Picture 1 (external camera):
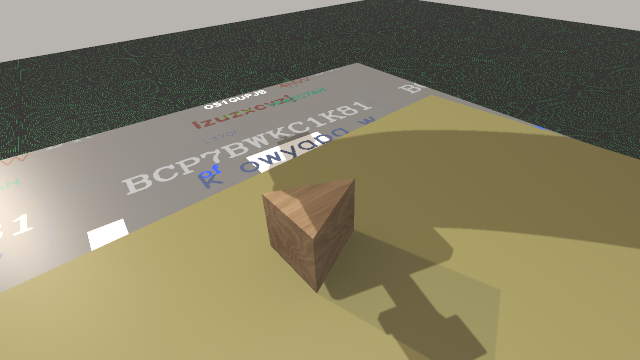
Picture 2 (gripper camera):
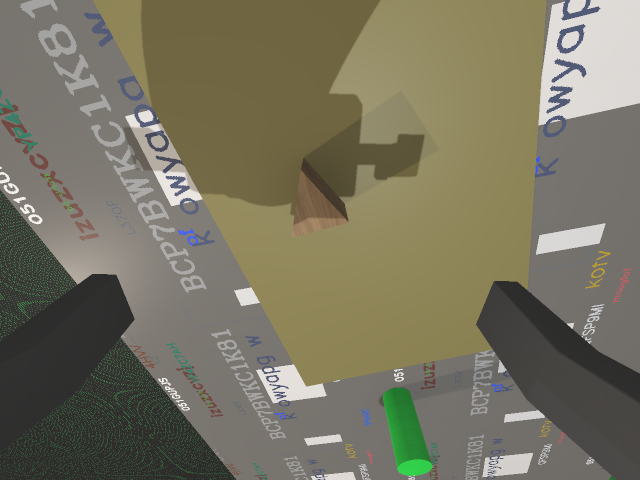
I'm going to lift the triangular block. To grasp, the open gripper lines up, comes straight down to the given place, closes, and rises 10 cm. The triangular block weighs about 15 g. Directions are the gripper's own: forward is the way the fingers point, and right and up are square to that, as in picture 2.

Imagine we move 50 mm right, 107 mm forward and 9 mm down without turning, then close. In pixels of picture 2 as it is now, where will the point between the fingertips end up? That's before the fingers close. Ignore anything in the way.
[389, 202]

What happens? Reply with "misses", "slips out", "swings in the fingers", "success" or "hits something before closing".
hits something before closing

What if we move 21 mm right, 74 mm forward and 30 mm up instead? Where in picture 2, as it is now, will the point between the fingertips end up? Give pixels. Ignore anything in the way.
[355, 151]

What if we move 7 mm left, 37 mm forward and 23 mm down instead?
[293, 284]
